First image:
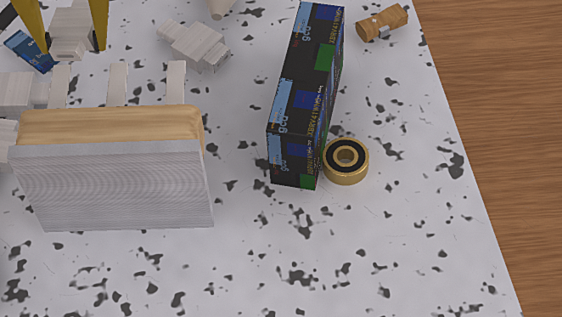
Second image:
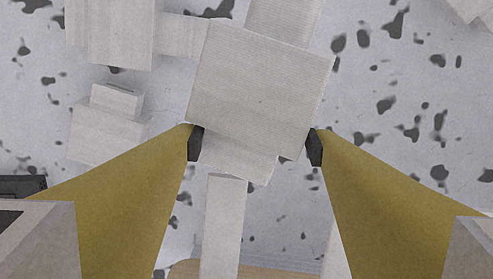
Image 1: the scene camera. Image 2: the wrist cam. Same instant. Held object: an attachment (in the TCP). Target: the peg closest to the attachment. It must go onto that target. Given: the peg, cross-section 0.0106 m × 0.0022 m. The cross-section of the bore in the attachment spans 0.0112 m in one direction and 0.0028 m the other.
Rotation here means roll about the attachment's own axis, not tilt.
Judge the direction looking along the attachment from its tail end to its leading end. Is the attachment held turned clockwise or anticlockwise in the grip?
clockwise
